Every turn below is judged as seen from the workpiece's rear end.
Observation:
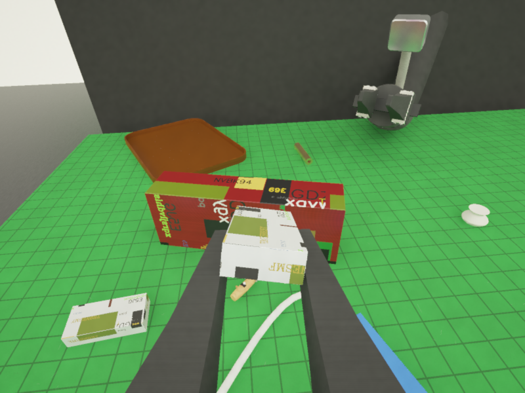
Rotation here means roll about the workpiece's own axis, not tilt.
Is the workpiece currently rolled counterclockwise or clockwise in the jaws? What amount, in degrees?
Clockwise, 7°
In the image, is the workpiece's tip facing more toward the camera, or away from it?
Away
